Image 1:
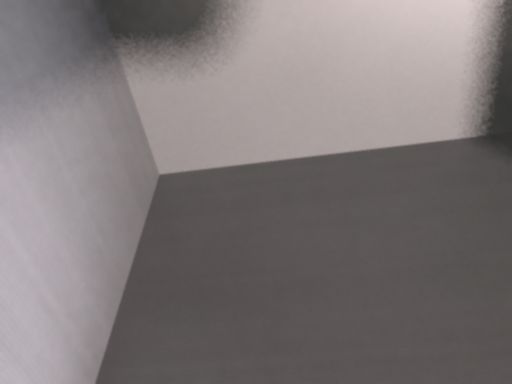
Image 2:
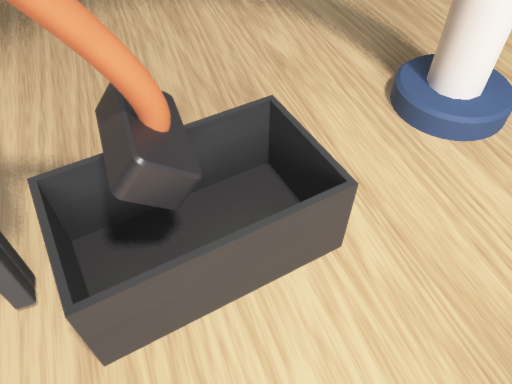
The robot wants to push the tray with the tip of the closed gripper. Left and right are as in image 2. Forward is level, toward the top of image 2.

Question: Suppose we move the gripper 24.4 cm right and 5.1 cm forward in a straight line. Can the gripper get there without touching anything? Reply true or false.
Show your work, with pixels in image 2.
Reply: Path of the gripper's tip: (25, 291) to (454, 216)
Height above the table: 0.7 cm to 0.7 cm
After 1.9 cm, a finger hits the tray at (59, 250).
Answer: false
